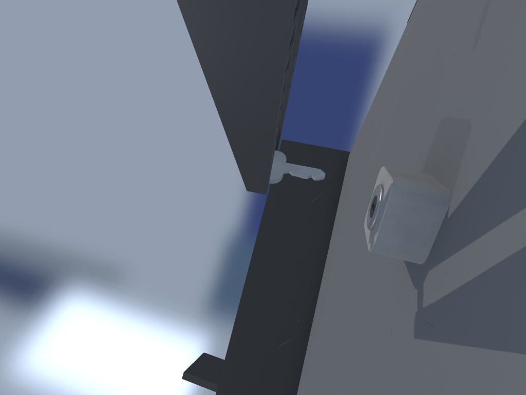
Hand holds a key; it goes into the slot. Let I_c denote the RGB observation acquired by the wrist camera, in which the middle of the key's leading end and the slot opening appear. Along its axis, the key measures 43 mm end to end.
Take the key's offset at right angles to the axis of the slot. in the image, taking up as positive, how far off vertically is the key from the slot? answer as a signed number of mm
+11 mm

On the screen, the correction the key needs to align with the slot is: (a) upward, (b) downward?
(b) downward

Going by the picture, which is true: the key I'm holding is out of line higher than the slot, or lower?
higher
